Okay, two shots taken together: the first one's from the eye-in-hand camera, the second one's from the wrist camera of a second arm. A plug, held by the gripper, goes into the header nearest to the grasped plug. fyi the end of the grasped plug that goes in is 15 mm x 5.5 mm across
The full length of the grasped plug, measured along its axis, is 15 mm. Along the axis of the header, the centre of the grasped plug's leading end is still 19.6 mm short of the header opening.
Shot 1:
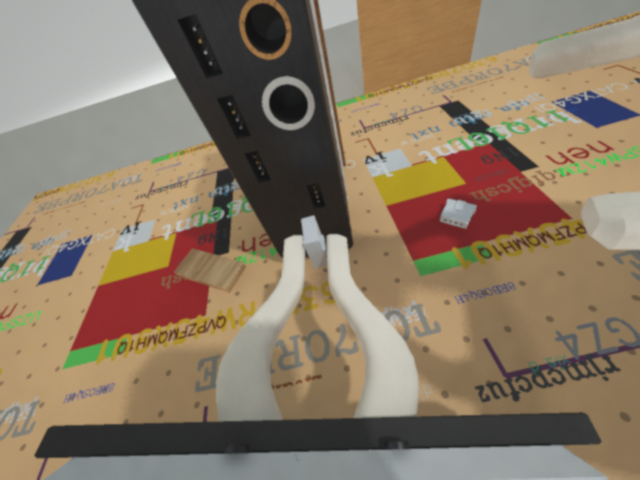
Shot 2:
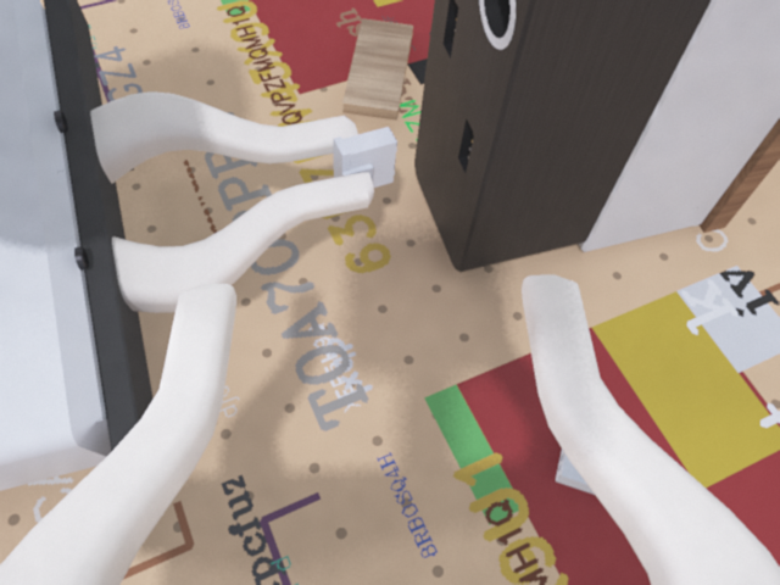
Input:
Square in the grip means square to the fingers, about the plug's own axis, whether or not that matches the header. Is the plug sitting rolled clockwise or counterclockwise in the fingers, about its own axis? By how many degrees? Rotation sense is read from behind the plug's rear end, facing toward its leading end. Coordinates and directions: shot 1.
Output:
13.0° counterclockwise
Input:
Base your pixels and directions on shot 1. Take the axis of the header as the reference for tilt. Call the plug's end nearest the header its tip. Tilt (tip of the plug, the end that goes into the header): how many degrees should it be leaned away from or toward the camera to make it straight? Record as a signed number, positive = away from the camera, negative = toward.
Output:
-2.7°
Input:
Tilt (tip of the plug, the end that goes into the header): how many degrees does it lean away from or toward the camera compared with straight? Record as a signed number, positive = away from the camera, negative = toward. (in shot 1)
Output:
2.7°
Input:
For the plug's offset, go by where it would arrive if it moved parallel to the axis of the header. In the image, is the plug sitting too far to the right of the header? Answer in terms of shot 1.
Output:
No
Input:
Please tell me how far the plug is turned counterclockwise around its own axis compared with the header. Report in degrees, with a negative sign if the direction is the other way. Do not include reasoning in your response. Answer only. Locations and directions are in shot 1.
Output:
1.5
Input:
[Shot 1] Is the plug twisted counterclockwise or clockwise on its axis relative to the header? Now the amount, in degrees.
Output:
1.5° counterclockwise
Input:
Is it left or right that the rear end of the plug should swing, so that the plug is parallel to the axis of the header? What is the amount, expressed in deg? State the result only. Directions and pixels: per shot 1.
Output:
5.6° left
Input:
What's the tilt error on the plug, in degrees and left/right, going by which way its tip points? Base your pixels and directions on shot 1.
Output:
5.6° left
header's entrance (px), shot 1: (316, 196)
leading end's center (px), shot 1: (312, 228)
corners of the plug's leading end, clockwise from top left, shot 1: (301, 218), (314, 214), (322, 238), (310, 241)
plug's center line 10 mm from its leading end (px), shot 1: (315, 246)
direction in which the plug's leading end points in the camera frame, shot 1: [-0.13, -0.74, 0.66]
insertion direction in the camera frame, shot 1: [-0.03, -0.77, 0.63]
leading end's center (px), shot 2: (391, 155)
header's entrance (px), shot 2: (465, 146)
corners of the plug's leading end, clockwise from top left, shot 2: (389, 126), (398, 141), (393, 181), (385, 167)
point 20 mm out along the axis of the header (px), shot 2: (393, 161)
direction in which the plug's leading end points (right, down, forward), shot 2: [0.92, -0.30, 0.26]
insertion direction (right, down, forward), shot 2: [0.95, -0.23, 0.19]
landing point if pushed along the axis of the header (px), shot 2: (462, 140)
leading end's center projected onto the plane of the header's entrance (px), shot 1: (311, 198)
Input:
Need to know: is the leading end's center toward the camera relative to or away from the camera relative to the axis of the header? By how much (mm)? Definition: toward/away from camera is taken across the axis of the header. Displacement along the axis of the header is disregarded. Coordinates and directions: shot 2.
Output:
1.7 mm away
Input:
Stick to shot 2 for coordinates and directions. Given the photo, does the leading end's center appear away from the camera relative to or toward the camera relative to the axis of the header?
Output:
away
